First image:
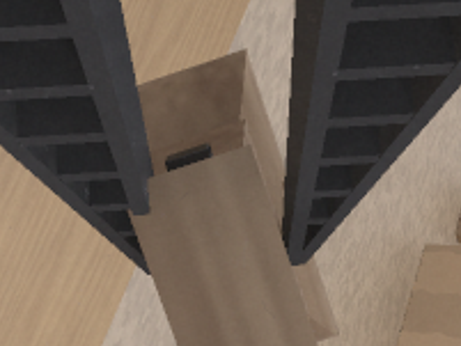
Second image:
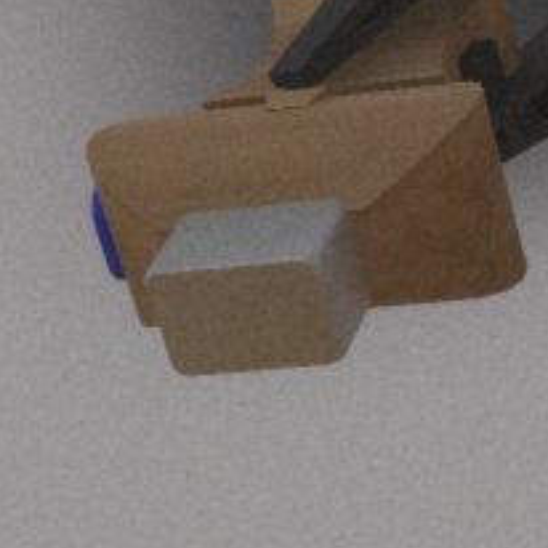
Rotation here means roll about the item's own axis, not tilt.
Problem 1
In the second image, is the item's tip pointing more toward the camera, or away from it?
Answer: toward
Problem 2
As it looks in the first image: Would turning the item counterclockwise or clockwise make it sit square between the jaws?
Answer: clockwise
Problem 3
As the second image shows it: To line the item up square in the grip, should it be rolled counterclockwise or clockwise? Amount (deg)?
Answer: counterclockwise, 15.1 deg
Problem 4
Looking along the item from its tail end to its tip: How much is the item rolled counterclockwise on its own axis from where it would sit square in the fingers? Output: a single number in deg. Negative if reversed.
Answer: 15.1
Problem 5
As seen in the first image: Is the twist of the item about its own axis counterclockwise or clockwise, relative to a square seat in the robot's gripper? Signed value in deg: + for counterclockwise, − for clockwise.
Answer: 15.1
